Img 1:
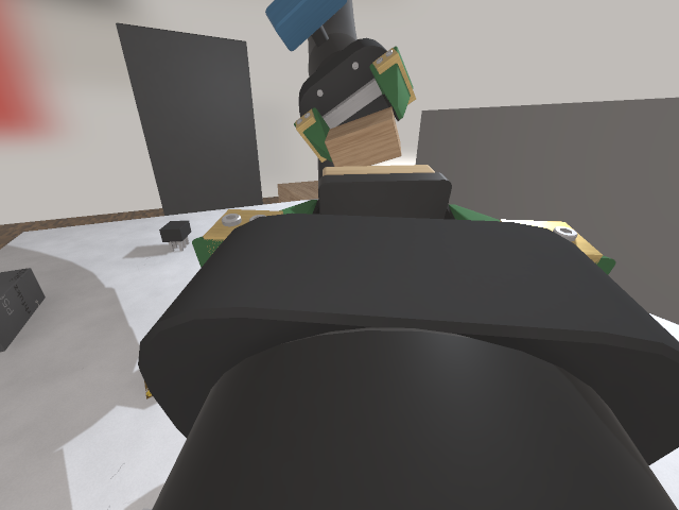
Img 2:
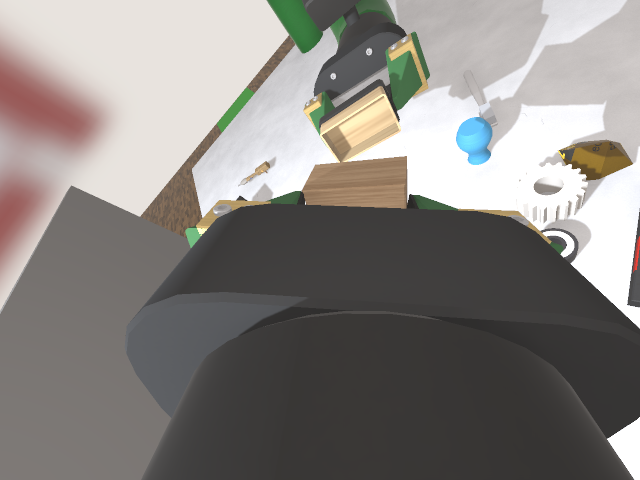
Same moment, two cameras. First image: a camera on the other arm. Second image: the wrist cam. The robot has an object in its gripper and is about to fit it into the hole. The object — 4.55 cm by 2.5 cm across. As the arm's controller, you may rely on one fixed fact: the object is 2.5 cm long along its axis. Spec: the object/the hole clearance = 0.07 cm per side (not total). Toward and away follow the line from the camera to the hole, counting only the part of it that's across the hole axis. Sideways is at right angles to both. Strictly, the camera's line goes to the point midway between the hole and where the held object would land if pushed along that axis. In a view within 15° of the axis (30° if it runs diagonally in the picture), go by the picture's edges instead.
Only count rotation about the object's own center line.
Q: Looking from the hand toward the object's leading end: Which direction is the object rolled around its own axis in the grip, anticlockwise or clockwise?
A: Anticlockwise
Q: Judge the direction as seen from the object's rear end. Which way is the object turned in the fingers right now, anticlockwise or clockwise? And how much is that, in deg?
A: Anticlockwise, 12°
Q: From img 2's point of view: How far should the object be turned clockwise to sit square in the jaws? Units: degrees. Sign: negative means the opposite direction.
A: 12
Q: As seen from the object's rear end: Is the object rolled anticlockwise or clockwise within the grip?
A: Anticlockwise
